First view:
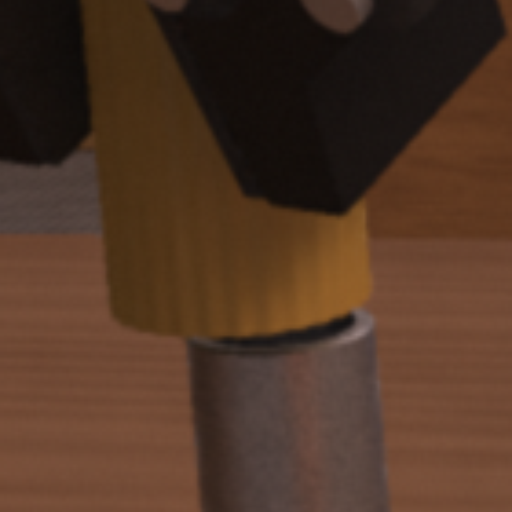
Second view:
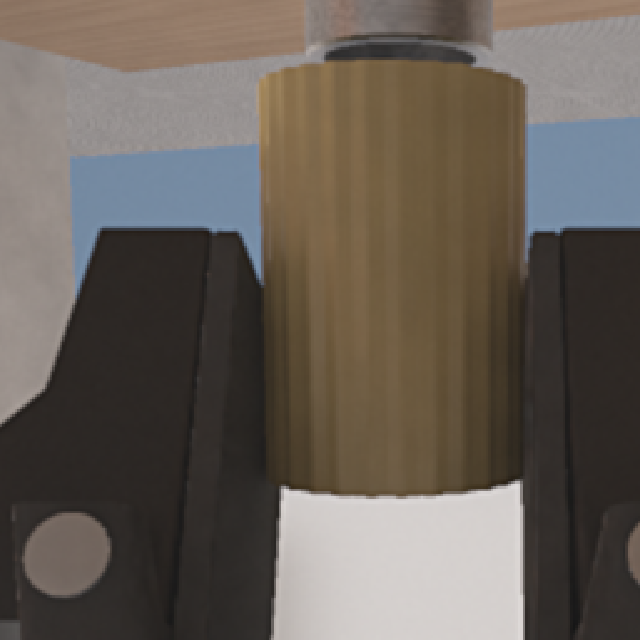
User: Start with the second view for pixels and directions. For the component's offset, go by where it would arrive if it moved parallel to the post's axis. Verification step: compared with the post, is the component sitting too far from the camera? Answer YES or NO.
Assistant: NO

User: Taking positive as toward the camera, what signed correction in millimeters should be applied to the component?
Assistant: -4 mm
